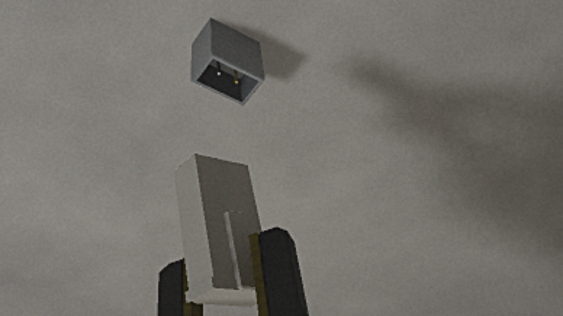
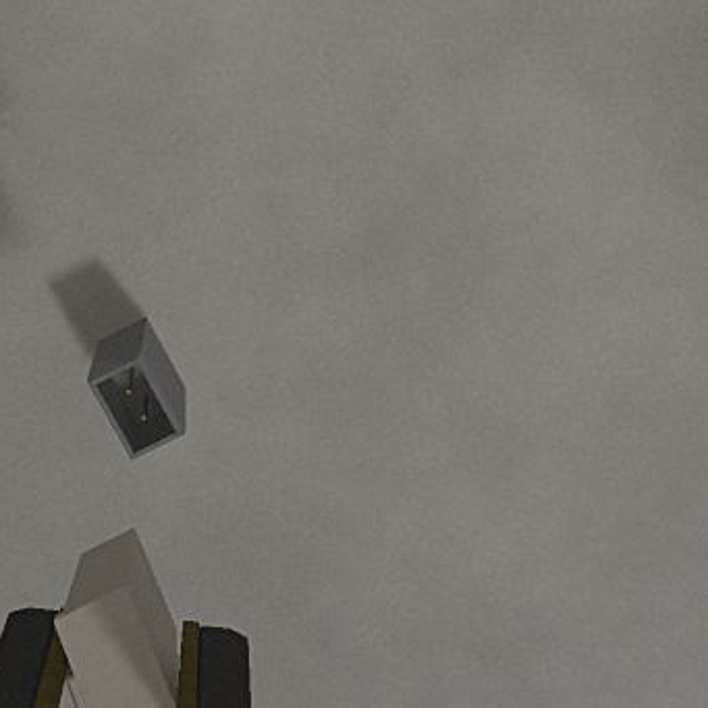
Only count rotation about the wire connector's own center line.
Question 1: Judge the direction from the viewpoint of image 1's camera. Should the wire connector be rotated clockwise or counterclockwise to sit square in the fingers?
clockwise
